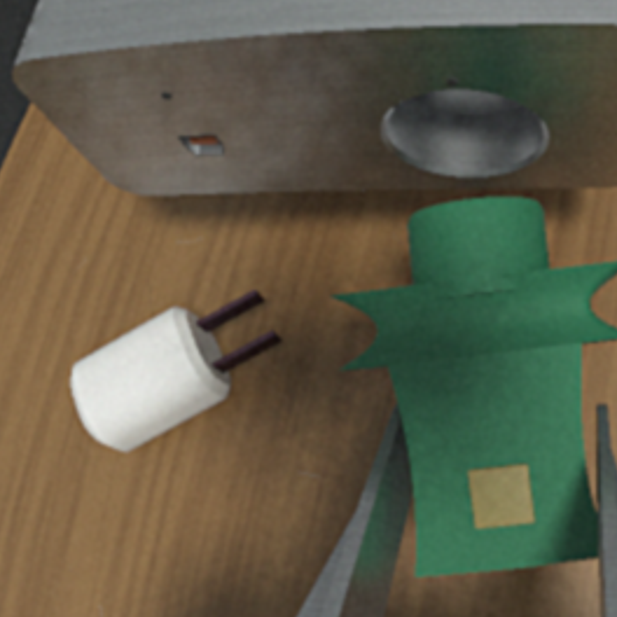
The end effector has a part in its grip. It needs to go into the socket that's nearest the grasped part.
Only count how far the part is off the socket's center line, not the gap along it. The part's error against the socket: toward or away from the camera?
Away
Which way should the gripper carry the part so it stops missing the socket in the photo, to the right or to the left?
It should carry it to the left.
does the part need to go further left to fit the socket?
yes
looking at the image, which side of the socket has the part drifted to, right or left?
right
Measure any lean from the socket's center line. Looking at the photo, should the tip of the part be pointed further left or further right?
It should be pointed further right.
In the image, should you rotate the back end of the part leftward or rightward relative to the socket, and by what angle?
Leftward, 9°
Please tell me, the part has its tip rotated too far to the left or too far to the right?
Too far to the left.
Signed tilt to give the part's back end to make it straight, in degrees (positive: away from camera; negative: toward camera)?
-15°
